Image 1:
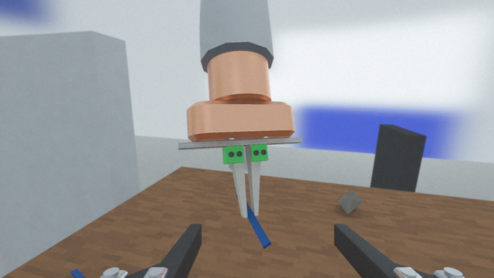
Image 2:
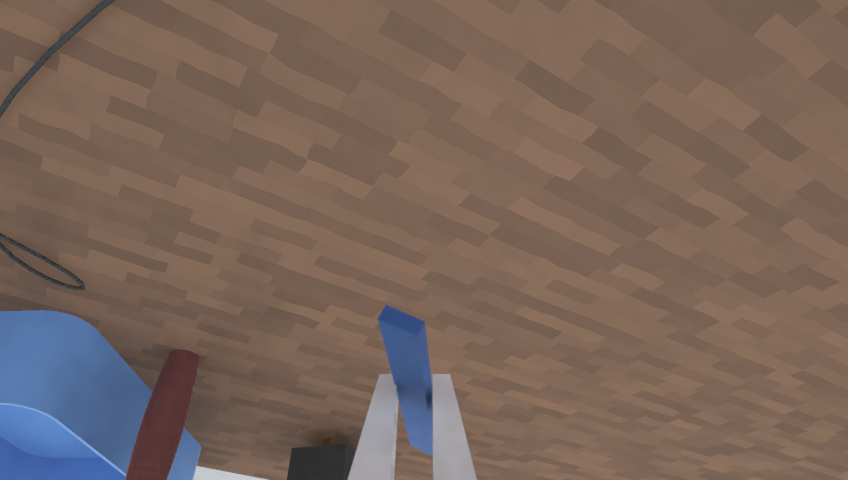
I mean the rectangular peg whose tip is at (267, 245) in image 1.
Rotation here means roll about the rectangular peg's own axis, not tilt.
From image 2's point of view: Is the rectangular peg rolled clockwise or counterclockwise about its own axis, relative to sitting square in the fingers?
Clockwise
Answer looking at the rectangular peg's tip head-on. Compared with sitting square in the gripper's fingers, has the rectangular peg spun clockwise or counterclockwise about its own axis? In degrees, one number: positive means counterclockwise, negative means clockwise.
27
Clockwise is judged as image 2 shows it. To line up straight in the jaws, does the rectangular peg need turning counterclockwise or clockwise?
Counterclockwise
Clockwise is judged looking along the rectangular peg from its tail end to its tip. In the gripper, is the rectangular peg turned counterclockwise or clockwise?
Clockwise
